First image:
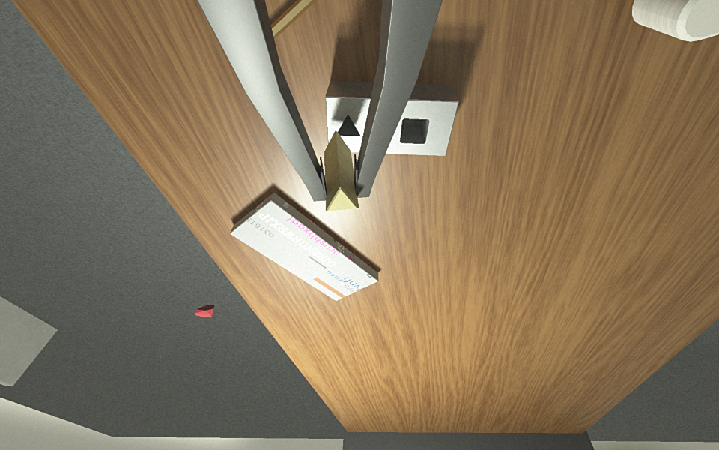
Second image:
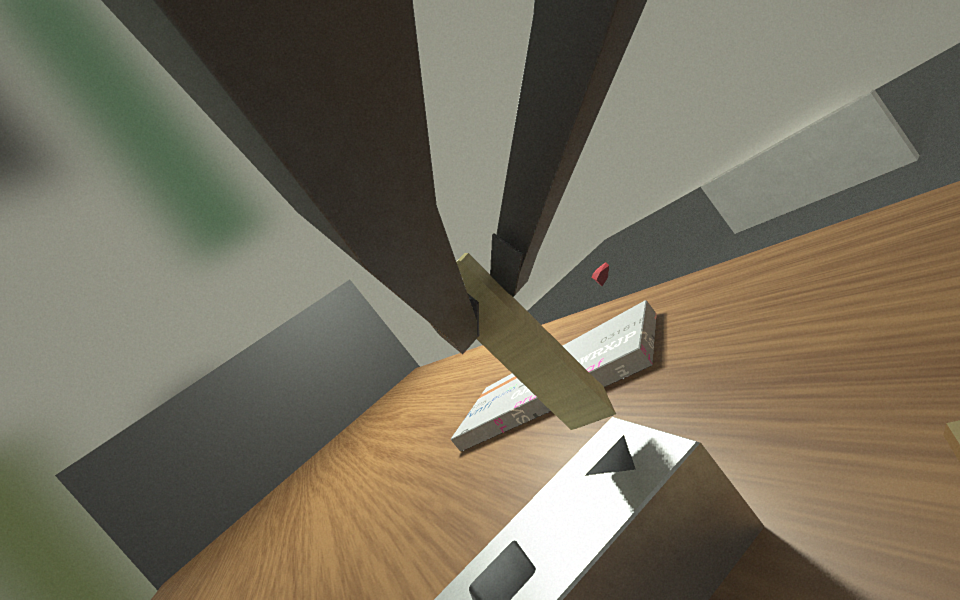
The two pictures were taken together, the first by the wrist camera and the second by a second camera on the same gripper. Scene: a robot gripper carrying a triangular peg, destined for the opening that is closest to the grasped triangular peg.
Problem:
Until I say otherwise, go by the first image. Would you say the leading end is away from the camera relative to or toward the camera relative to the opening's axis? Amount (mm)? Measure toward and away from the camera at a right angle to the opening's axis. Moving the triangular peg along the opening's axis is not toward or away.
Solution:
6.3 mm away
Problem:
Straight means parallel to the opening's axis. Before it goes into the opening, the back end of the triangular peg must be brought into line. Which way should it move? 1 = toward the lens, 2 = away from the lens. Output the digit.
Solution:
2
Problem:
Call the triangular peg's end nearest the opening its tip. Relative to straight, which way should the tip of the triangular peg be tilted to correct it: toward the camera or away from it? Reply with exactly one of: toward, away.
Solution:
toward
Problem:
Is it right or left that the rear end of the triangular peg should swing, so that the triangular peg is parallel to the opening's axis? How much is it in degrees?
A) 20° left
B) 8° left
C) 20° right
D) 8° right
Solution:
B
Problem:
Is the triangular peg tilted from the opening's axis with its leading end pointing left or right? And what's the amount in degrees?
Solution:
8° left
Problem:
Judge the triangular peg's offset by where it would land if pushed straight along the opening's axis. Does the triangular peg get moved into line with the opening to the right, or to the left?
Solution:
right
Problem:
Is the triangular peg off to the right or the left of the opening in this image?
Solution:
The left
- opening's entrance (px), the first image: x=348, y=129
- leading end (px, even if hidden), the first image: x=336, y=143
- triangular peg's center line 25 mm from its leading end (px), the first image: x=338, y=162
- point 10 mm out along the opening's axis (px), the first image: x=347, y=135
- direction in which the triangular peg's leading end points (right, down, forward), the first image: [-0.10, -0.68, 0.72]
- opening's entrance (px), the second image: x=613, y=459
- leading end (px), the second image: x=598, y=411
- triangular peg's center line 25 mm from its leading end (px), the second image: x=545, y=359
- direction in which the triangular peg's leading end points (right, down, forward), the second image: [0.71, 0.69, 0.11]
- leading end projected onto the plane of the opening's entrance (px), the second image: x=619, y=439
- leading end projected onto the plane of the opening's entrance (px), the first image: x=338, y=135
